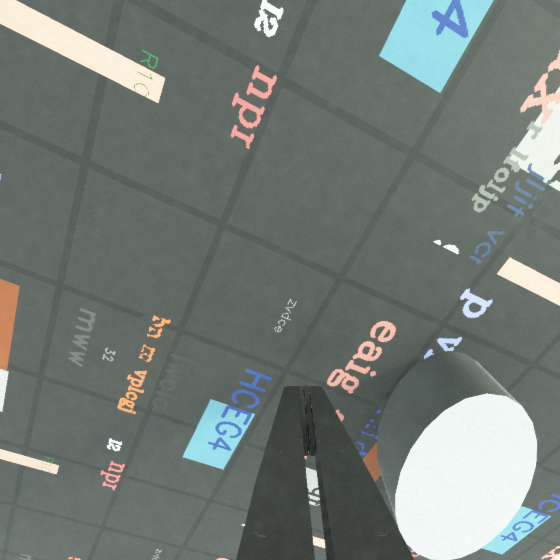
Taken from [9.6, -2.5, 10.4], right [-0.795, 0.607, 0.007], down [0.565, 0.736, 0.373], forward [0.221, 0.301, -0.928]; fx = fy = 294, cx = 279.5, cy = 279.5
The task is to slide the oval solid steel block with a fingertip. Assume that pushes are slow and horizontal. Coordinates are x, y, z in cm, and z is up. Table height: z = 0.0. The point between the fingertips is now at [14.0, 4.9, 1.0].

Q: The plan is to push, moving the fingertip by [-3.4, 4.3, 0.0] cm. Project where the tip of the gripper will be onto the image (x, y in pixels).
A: [426, 414]

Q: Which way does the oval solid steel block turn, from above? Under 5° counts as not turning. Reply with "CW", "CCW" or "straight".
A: CW
